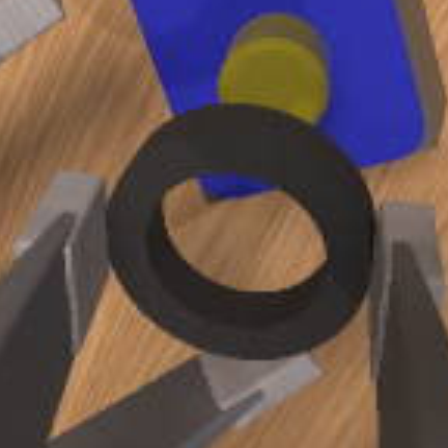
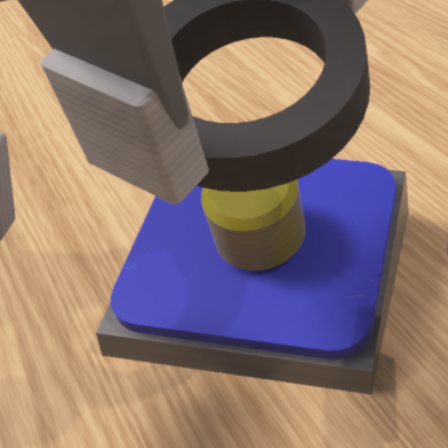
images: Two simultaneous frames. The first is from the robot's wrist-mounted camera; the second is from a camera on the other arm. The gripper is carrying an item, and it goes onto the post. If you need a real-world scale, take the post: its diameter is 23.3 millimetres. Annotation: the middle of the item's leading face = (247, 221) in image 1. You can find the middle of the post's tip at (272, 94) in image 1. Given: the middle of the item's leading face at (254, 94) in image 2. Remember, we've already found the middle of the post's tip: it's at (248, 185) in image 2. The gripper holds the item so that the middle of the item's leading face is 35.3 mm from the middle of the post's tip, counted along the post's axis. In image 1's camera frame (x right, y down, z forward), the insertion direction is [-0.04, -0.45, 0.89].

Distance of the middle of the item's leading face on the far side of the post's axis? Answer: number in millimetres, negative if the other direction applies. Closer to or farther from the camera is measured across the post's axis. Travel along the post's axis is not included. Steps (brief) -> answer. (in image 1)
Image 1: leading end at (247, 221), post at (272, 94)
Image 2: leading end at (254, 94), post at (248, 185)
Let g be the gap along the axis, d the offset away from image 1's camera, and s the offset to the right in image 1
s ≈ -0.1 mm
In image 1 it looks 22.6 mm out along the axis: 0.39 g + 0.92 d = 22.6
In image 2 it looks 17.2 mm out along the axis: 0.65 g - 0.61 d + 0.44 s = 17.2
Solving: g = 35.5 mm, d = 9.5 mm
Answer: 9.5
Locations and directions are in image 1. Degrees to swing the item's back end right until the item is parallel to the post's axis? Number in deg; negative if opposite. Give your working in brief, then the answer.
Leading end at (247, 221)
10 mm back along its center line: (235, 253)
If it were straight, that would be at (241, 251)
The difference has a component of 5.9 px left
At about 5.97 px/mm, that's 5.9 / 5.97 = 1.0 mm
Its back end leans asin(1.0 / 10) = 6° that way, so its leading end points right
Answer: 6
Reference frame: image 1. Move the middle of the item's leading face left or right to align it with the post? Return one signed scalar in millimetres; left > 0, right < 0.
-0.1
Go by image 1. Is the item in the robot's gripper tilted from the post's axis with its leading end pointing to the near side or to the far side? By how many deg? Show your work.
Leading end at (247, 221)
10 mm back along its center line: (235, 253)
If it were straight, that would be at (241, 251)
The difference has a component of 2.5 px to the far side
At about 5.02 px/mm, that's 2.5 / 5.02 = 0.5 mm
Its back end leans asin(0.5 / 10) = 3° that way, so its leading end points to the near side
Answer: 3° to the near side
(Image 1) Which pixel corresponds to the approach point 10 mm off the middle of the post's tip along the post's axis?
(268, 113)
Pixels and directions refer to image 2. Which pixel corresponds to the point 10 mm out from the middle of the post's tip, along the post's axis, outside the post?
(241, 158)
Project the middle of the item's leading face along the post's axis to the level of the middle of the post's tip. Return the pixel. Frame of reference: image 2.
(278, 204)
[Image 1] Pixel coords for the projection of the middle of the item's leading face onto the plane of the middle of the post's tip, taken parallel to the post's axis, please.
(263, 134)
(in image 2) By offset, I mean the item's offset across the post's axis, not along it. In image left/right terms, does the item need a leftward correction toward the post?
Yes
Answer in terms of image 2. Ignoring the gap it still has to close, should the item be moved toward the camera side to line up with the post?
No
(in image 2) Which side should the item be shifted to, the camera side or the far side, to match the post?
The far side, 7.6 mm.
